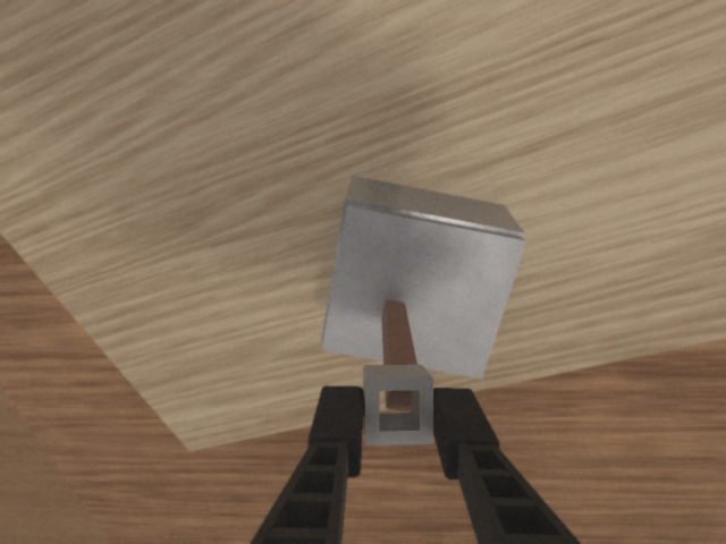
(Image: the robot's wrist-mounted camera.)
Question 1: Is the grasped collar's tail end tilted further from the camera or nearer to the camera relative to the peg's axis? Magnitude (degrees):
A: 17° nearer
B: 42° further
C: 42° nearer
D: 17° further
A

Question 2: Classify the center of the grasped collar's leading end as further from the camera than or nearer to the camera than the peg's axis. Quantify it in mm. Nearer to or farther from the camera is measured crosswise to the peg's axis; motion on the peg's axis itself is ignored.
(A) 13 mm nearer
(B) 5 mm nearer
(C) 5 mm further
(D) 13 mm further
B

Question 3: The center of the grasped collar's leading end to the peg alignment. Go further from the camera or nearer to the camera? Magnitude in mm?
further, 5 mm

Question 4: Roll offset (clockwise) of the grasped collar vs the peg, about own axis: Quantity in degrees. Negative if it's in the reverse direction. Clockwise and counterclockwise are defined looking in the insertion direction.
-10

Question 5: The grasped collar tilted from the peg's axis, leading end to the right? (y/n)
no

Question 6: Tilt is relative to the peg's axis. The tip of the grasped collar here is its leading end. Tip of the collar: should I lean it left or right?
Right.

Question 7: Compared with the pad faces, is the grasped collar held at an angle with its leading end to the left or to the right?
left
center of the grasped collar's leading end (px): (393, 394)
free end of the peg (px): (403, 398)
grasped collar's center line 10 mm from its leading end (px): (398, 409)
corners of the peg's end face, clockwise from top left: (391, 382), (422, 388), (415, 413), (385, 408)
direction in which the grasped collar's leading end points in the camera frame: [-0.05, -0.01, 1.00]
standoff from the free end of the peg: 5 mm
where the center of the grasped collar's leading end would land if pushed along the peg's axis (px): (392, 383)
